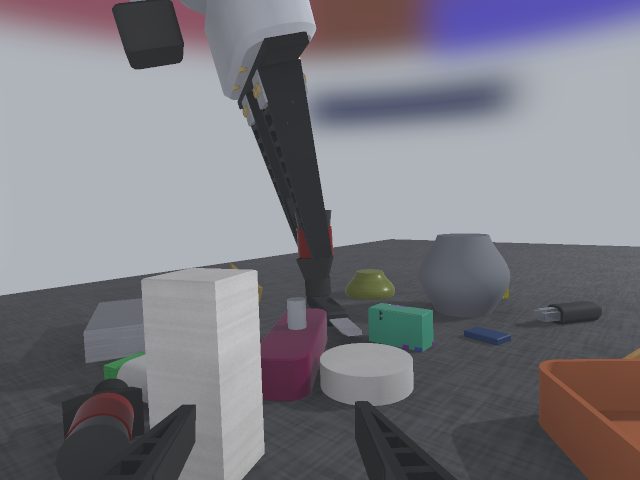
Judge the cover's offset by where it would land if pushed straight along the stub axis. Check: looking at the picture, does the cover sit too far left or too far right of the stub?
Too far right
